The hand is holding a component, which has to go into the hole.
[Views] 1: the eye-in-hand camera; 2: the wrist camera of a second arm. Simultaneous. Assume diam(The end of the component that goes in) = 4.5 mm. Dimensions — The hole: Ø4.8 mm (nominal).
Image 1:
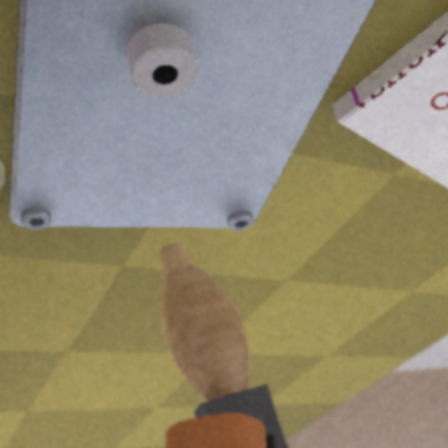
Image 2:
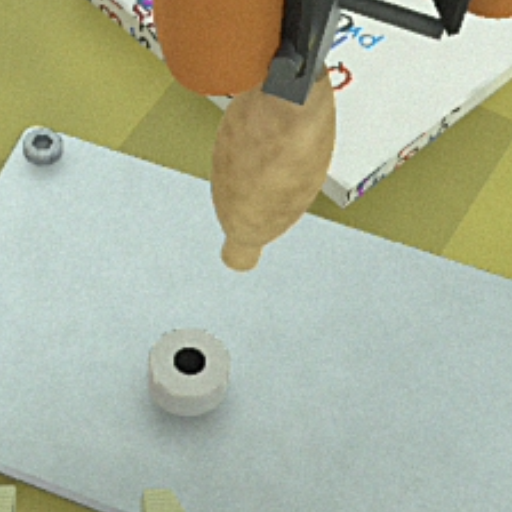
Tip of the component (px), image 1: (170, 249)
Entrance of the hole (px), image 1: (165, 74)
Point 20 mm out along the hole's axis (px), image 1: (185, 165)
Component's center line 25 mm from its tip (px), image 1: (226, 386)
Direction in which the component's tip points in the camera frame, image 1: [-0.38, -0.89, 0.24]
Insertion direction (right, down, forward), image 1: [-0.22, -0.91, 0.36]
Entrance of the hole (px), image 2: (189, 361)
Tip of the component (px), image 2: (238, 258)
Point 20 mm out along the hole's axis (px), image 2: (202, 283)
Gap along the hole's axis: 33 mm
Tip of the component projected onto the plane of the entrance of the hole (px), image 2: (211, 393)
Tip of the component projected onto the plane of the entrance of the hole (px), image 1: (138, 92)
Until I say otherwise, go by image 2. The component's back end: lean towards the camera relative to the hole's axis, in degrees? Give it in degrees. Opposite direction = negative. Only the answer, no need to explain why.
-10.5
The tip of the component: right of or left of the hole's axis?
Right
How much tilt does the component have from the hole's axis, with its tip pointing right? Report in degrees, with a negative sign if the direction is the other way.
-4.3
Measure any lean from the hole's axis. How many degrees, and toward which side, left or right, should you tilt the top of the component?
4.3 degrees, left
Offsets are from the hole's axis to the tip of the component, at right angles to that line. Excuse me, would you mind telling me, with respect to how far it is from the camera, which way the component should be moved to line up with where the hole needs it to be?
Farther from the camera
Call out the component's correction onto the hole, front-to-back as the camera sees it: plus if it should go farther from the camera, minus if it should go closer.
+5 mm
